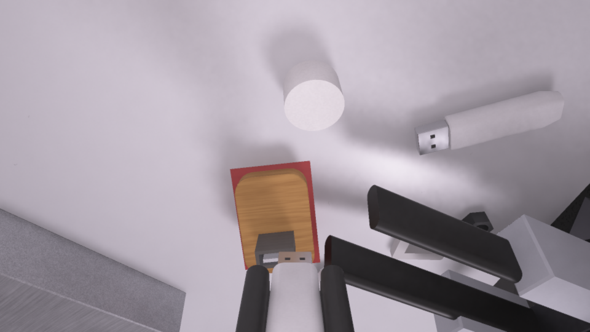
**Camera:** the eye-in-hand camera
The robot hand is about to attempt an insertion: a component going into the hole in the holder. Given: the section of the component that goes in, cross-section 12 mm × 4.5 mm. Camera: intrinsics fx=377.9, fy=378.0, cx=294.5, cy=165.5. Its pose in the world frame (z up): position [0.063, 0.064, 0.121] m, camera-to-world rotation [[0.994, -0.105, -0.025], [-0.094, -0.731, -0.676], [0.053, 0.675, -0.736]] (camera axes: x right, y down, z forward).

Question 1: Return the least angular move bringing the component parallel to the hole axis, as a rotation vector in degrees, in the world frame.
[0, 0, 0]

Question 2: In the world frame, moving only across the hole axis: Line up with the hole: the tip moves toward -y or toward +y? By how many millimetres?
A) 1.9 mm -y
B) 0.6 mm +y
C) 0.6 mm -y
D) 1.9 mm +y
A

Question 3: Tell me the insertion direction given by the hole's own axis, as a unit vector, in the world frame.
[0.00, -0.49, -0.87]

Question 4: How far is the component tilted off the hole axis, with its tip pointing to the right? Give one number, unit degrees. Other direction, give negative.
0.0

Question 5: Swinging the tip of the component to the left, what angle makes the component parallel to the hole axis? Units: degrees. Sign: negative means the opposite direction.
0.0

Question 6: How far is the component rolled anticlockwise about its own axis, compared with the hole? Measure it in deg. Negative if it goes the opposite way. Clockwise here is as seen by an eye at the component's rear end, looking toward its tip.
-6.2

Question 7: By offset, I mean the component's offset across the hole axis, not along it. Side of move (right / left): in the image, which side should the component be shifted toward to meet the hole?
Left

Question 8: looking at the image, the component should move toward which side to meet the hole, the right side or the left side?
the left side

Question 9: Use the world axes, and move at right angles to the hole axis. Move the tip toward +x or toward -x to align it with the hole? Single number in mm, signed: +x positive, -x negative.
-7.9

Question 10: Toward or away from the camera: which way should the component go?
Away from the camera
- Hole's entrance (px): [275, 258]
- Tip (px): [294, 257]
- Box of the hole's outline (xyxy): [258, 251, 291, 265]
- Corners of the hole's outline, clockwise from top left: [258, 254], [290, 251], [291, 262], [260, 265]
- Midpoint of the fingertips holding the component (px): [294, 293]
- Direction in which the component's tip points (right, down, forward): [0.00, -0.23, 0.97]
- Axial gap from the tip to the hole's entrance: 4.7 mm
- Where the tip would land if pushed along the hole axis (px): [294, 251]
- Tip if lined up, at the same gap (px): [274, 264]
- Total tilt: 0.0 degrees
